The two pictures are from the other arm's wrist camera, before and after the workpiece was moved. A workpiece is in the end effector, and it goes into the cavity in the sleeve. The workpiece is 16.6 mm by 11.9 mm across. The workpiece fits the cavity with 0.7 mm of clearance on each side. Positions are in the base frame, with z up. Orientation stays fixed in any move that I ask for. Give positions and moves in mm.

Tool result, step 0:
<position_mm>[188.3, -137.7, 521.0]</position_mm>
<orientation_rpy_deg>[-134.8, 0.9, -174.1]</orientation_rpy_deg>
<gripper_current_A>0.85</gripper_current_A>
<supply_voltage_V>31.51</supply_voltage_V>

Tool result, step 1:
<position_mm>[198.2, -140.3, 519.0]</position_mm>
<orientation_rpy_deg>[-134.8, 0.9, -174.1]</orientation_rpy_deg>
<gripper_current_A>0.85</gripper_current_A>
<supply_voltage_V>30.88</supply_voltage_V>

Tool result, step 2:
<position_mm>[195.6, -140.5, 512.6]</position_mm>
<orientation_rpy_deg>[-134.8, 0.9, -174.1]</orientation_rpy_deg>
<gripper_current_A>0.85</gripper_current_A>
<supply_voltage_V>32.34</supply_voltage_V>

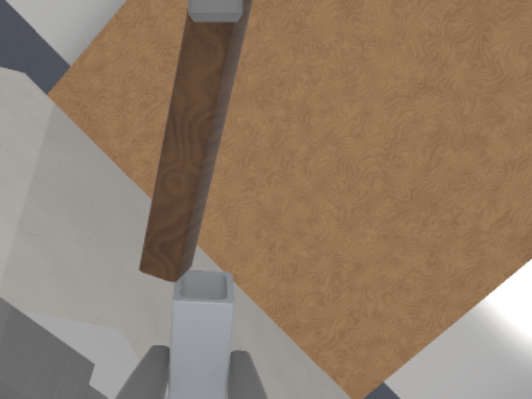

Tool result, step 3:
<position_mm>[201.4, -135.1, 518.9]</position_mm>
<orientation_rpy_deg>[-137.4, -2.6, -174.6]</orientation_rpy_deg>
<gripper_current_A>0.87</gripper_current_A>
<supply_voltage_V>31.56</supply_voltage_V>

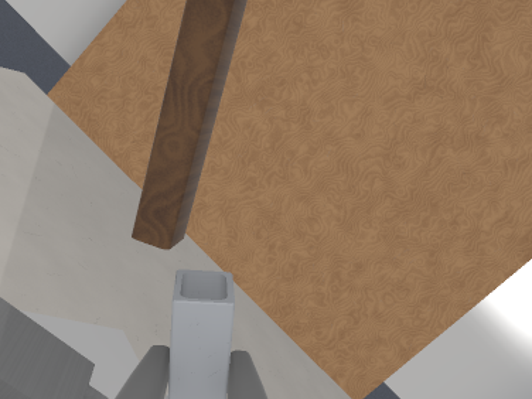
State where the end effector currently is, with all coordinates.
[201.4, -135.1, 518.9]
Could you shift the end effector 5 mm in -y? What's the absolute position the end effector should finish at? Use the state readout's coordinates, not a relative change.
[201.4, -140.1, 518.9]
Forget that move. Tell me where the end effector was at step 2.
[195.6, -140.5, 512.6]
